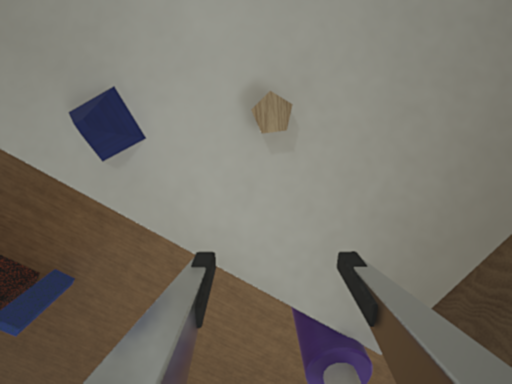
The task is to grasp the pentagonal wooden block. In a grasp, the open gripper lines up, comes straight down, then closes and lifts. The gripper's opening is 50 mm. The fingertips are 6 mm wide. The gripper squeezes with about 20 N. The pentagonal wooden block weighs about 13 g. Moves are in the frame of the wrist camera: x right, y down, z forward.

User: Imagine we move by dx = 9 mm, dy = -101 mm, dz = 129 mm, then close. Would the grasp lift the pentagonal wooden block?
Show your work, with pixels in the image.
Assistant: Open fingertips: (248, 115) and (300, 116)
Their height above the table: 7 mm
Way in: clear.
The fingers overlap it by 17 mm from their tips.
Width at the pads: 34 mm
Once gripped, the pads press on it about 20° from head-on.
Weight: about 13 g
Center of mass: (271, 114), 2 mm horizontally from the middle of where it's gripped
The pads can hold that.
Answer: Yes

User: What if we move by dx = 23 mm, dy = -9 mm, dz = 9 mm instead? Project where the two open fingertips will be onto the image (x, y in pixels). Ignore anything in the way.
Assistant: (270, 234) and (380, 234)

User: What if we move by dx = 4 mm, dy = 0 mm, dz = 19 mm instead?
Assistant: (231, 248) and (332, 248)
